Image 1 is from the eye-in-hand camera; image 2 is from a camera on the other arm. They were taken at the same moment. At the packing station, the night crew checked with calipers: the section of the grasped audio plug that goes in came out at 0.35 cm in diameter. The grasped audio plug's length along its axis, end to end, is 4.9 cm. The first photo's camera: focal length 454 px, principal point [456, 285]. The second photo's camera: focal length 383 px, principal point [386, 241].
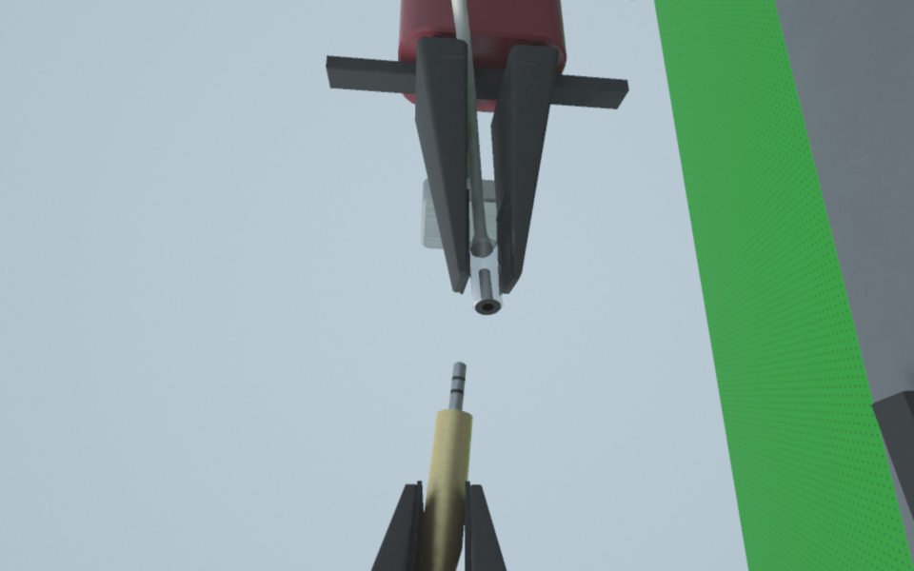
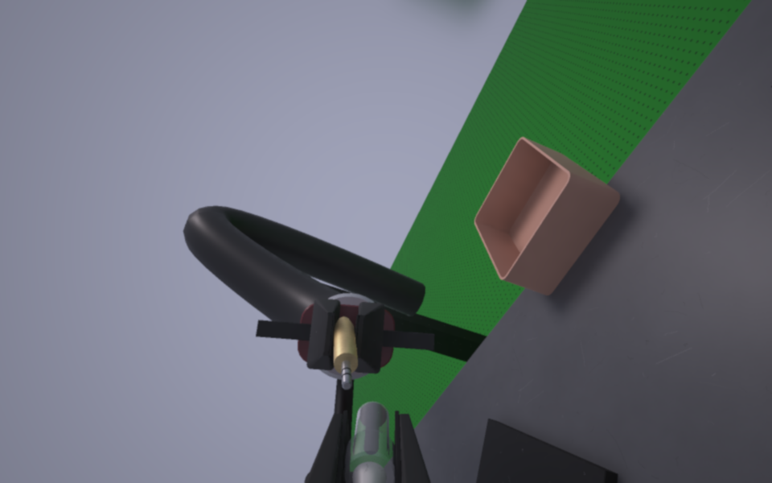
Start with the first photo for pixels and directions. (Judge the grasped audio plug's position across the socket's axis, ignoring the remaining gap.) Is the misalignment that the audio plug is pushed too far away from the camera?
No
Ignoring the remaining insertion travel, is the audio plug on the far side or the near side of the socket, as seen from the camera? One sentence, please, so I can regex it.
It is on the near side.
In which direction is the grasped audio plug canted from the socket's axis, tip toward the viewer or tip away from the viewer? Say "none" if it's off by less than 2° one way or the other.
toward
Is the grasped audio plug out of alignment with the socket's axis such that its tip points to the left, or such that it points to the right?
right
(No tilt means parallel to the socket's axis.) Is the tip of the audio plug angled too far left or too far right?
Too far right
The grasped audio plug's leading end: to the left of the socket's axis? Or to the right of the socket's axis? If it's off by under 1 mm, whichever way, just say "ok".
left
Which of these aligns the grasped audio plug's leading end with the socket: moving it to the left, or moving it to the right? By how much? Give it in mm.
right, 9 mm
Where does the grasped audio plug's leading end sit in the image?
[460, 363]
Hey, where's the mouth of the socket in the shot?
[488, 307]
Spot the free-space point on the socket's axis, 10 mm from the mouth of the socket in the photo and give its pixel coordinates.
[491, 335]
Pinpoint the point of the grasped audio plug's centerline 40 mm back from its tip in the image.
[442, 535]
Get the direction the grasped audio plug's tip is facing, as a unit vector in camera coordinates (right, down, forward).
[0.10, -0.82, 0.57]
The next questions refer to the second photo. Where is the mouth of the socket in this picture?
[373, 415]
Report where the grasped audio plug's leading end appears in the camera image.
[347, 386]
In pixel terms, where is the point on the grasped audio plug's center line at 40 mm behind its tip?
[344, 331]
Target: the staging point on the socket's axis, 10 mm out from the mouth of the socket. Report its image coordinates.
[374, 397]
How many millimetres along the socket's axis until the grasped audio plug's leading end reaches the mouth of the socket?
21 mm
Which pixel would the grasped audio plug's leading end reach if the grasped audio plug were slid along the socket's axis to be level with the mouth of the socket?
[339, 421]
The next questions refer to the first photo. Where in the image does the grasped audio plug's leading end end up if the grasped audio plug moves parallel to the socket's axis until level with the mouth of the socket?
[457, 302]
